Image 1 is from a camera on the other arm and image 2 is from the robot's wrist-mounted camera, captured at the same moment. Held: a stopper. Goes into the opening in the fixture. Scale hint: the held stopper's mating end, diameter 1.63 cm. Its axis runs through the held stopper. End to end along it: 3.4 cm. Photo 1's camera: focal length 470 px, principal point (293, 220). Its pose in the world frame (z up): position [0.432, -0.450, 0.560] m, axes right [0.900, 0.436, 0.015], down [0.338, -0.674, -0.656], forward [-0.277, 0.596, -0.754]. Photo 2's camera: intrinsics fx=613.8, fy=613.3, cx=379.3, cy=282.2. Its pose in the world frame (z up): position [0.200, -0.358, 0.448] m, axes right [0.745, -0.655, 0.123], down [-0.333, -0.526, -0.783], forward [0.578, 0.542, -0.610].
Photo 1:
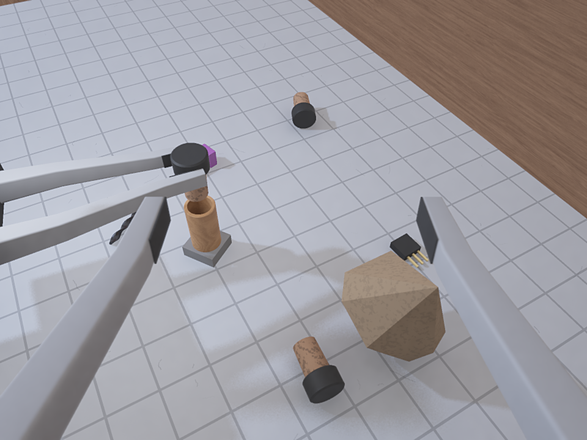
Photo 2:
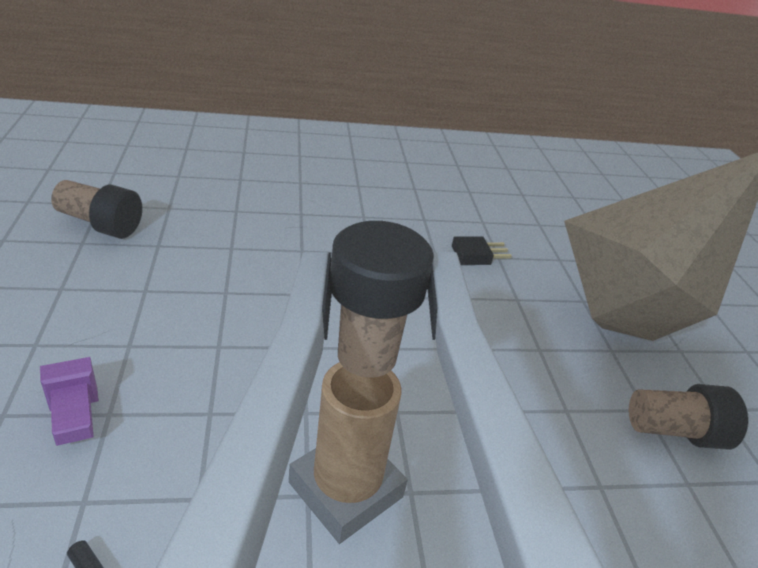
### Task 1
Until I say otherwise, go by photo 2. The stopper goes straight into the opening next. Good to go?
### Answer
Yes. It's lined up and straight, so slide it straight in.
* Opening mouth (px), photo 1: (199, 205)
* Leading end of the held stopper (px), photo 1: (196, 193)
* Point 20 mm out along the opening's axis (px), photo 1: (195, 184)
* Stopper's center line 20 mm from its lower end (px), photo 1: (192, 171)
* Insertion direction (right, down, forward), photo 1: [-0.01, 0.66, 0.75]
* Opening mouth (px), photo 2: (362, 385)
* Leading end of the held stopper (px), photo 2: (367, 355)
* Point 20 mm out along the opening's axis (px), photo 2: (370, 331)
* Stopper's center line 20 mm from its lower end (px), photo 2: (376, 295)
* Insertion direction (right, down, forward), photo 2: [-0.12, 0.78, 0.61]
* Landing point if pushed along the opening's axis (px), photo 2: (362, 386)
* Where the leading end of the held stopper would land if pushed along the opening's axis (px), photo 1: (199, 205)
